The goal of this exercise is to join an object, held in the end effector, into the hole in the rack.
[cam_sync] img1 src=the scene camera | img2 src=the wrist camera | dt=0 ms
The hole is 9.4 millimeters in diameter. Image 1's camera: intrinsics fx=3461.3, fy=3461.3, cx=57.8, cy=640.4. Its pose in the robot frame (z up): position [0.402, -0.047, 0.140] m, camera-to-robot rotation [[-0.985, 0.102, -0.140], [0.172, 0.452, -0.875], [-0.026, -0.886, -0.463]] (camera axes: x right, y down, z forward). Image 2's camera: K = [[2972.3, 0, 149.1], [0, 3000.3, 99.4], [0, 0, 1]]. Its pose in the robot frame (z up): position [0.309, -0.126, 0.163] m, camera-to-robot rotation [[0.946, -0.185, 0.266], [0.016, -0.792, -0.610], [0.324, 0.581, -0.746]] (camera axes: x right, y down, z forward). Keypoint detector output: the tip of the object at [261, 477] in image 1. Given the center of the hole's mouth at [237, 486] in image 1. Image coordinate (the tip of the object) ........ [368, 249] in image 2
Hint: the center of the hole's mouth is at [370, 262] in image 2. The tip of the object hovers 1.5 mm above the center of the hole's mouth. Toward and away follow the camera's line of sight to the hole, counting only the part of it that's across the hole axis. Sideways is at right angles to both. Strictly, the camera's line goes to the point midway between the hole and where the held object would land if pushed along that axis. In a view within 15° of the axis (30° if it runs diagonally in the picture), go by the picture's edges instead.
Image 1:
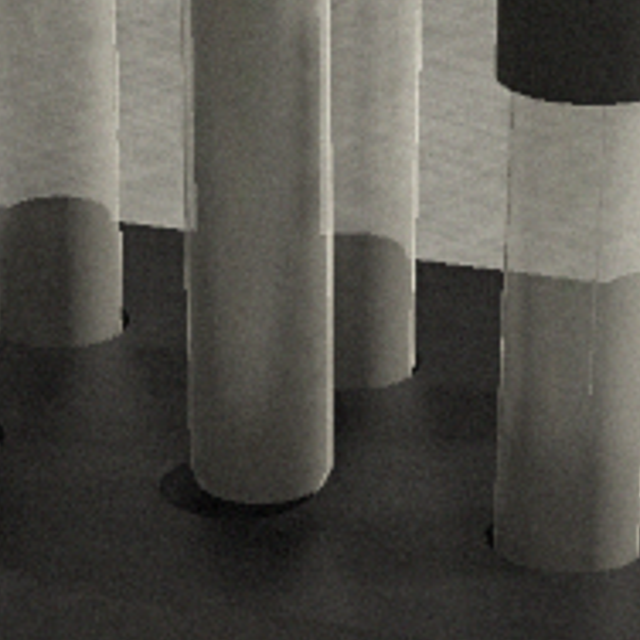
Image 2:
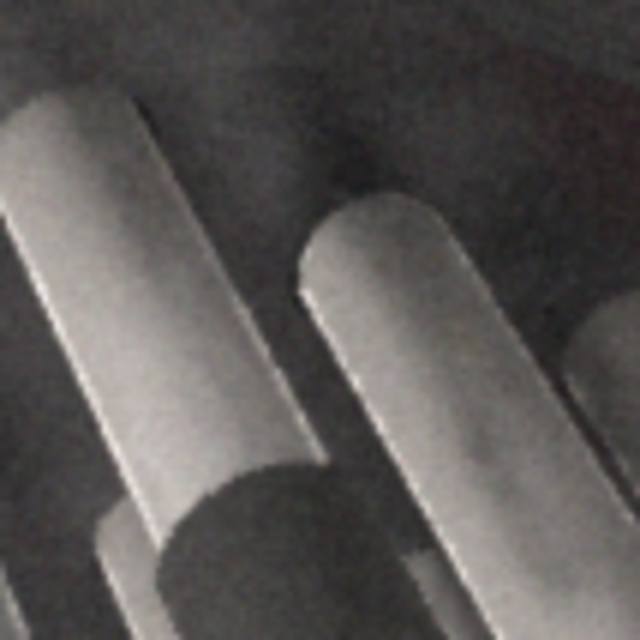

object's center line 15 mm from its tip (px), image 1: [258, 237]
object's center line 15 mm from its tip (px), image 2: [485, 444]
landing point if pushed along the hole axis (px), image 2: [357, 231]
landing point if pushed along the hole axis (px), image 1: [261, 501]
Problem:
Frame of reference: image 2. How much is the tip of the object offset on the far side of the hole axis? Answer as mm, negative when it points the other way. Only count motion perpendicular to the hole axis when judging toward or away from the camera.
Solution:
-2.6
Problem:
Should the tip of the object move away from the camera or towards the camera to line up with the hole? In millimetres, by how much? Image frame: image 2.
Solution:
2.6 mm away
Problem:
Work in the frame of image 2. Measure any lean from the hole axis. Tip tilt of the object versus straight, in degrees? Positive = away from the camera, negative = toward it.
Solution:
-2°
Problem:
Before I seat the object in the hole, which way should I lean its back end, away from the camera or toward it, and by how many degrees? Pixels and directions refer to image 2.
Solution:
Toward the camera, by 2 degrees.
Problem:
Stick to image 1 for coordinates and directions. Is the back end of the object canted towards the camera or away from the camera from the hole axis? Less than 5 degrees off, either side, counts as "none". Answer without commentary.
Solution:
none
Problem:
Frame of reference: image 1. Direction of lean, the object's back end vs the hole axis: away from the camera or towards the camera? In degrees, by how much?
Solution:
1 degree away
